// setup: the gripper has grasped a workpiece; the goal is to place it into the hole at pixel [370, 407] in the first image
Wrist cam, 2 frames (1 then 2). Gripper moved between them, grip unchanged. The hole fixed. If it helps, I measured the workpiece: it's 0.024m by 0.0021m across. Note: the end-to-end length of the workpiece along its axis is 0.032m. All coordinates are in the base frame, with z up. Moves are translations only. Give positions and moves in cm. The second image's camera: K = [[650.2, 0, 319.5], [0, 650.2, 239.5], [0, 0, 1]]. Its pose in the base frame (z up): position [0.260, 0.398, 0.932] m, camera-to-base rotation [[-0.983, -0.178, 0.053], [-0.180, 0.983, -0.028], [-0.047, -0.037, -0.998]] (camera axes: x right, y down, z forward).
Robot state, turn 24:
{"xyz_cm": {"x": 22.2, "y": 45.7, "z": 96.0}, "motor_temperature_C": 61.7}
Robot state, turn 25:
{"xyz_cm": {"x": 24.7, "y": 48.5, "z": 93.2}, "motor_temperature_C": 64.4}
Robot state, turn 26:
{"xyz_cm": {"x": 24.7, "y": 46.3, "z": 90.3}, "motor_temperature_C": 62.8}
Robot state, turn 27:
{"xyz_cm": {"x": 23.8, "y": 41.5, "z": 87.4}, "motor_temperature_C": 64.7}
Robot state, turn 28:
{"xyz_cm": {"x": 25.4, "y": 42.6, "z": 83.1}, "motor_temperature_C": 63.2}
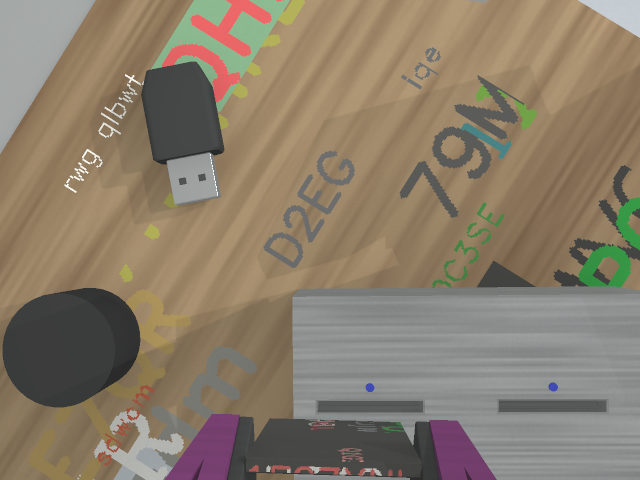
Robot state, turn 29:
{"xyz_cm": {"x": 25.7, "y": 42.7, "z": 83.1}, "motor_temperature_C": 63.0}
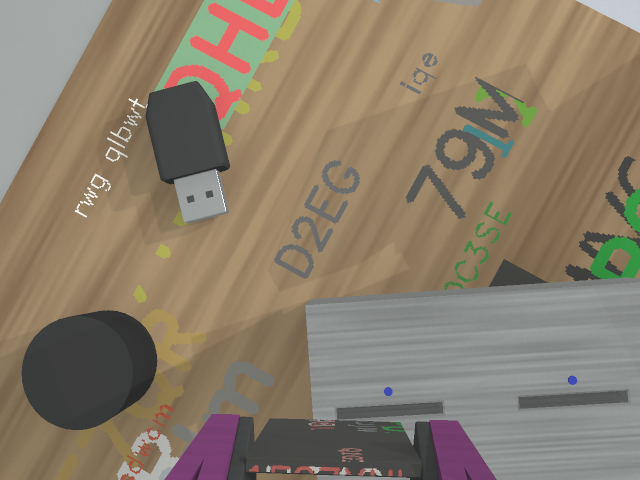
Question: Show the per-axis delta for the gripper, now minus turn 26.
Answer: {"x": 1.0, "y": -3.6, "z": -7.2}
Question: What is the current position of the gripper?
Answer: {"x": 25.7, "y": 42.7, "z": 83.1}
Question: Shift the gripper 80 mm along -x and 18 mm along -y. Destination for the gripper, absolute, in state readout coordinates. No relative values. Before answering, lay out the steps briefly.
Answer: Now at {"x": 25.7, "y": 42.7, "z": 83.1}
Move by {"x": -8.0, "y": -1.8, "z": 0.0}
x: 25.7 - 8.0 = 17.7
y: 42.7 - 1.8 = 40.9
z: 83.1 + 0.0 = 83.1
Answer: {"x": 17.7, "y": 40.9, "z": 83.1}
